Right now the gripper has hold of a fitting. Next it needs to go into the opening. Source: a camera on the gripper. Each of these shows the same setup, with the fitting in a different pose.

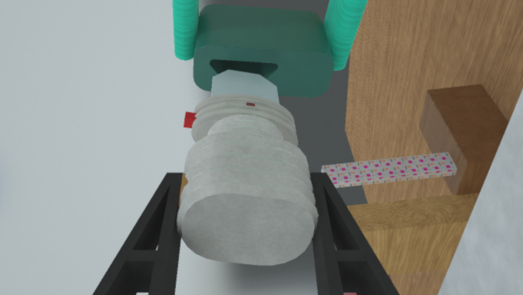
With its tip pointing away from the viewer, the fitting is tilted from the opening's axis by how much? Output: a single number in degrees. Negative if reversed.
+6.6

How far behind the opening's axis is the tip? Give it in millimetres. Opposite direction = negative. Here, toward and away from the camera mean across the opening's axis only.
0
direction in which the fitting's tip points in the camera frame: [-0.02, -0.58, 0.81]

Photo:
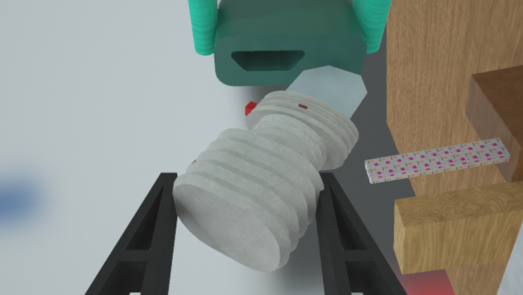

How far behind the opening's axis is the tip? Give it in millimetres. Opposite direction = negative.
+7
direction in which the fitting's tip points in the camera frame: [0.52, -0.57, 0.63]

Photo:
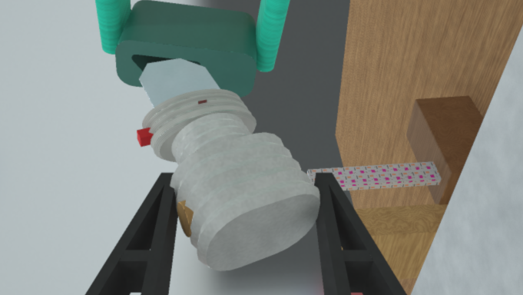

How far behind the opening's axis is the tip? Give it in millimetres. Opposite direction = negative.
-7
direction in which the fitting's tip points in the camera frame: [-0.45, -0.63, 0.63]

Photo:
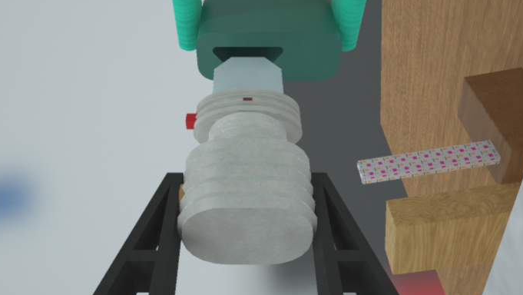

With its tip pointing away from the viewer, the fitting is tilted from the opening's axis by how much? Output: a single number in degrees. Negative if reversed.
0.0

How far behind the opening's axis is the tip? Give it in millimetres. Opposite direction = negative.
0
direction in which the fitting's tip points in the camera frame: [0.00, -0.67, 0.74]

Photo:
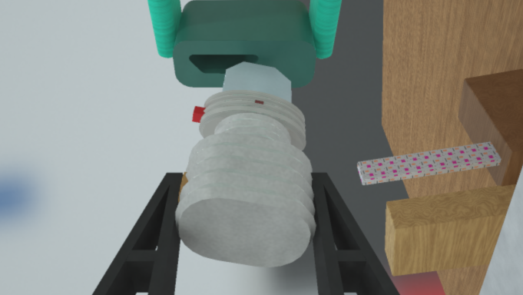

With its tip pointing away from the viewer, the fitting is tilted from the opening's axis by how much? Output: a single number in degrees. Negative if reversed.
+3.1

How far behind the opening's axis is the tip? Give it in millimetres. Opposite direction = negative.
-1
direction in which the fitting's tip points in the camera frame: [0.06, -0.63, 0.77]

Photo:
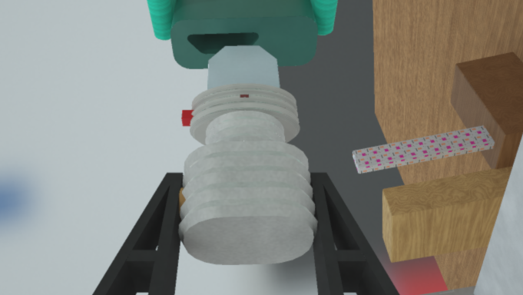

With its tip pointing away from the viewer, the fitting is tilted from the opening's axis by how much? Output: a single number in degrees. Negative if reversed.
-4.3

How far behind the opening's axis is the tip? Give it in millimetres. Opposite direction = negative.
-1
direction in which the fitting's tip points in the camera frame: [-0.03, -0.74, 0.68]

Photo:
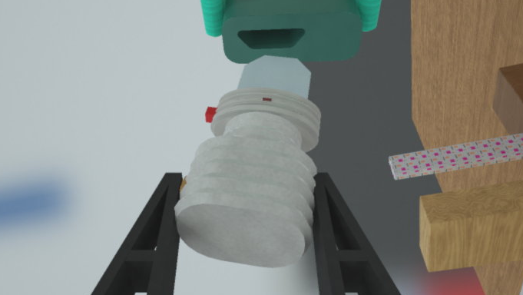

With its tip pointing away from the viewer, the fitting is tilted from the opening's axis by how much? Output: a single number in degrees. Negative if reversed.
-0.1

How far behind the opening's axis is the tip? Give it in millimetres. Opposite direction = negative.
0
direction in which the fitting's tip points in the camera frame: [0.18, -0.67, 0.72]

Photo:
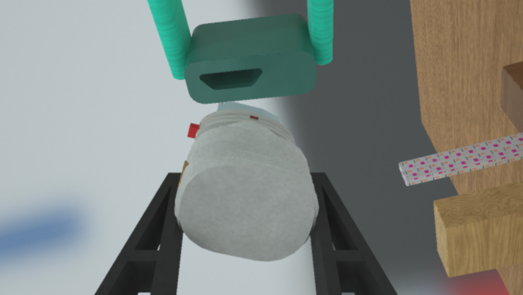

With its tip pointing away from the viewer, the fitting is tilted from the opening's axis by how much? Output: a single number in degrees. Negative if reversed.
+18.9

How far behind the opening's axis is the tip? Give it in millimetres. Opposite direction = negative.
+3
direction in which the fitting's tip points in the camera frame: [0.00, -0.37, 0.93]
